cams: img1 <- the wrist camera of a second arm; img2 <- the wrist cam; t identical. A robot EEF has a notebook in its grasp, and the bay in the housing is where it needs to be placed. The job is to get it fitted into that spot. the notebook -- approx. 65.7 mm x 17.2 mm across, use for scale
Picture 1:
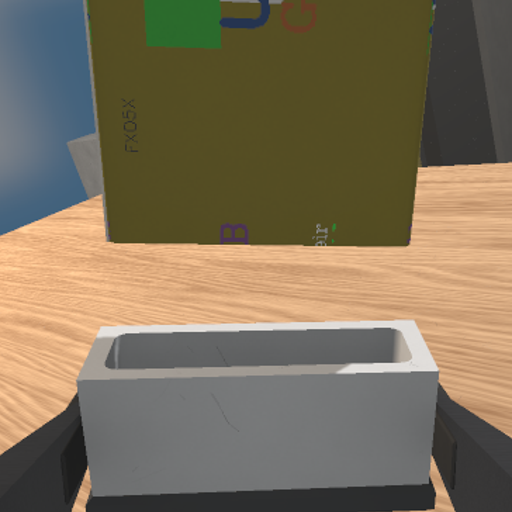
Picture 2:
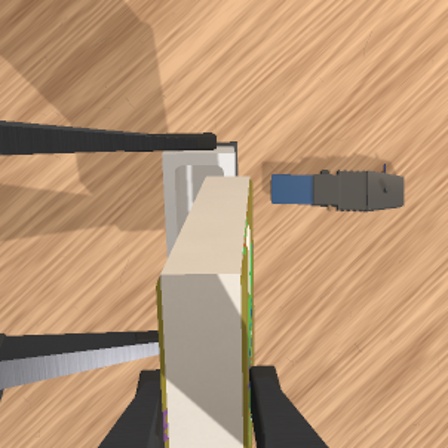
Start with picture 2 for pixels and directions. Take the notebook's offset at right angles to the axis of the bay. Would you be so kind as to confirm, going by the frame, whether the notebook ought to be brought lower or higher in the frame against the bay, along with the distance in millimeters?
Higher, 0.7 mm

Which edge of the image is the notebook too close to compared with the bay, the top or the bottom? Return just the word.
bottom

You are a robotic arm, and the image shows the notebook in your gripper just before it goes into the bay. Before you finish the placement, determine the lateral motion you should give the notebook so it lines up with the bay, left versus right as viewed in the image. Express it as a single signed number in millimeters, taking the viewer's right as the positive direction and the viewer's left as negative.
-10.5 mm

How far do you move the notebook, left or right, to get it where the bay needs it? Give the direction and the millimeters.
10.5 mm left

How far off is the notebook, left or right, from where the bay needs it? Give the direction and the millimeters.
10.5 mm right

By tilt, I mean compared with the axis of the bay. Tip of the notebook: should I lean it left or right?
Left.

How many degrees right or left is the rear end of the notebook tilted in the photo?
3° left.
